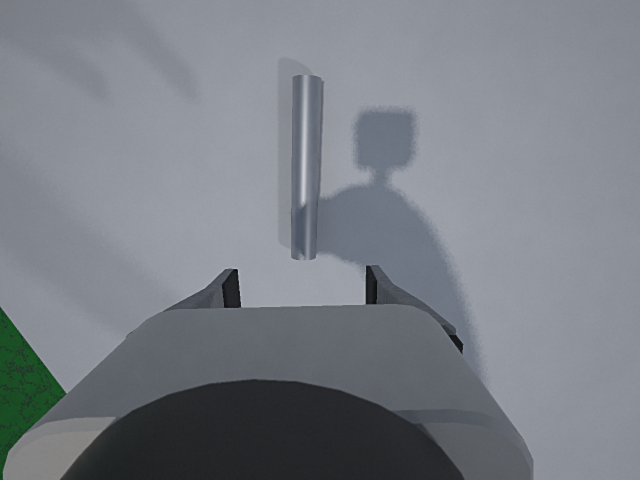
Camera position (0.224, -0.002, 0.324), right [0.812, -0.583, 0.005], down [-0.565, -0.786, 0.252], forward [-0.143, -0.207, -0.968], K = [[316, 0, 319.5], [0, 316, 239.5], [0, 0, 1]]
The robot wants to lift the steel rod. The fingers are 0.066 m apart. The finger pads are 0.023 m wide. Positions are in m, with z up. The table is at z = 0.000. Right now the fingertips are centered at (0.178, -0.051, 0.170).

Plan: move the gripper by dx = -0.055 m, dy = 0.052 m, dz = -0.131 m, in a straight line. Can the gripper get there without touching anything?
Yes

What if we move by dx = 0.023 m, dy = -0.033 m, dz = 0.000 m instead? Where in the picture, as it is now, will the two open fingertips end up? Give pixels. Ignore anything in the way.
(312, 311) and (435, 308)

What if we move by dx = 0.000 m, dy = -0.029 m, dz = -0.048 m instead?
(283, 292) and (378, 290)

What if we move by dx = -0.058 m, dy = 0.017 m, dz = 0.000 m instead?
(135, 323) and (257, 320)

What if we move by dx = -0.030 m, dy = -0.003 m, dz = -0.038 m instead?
(221, 295) and (321, 292)
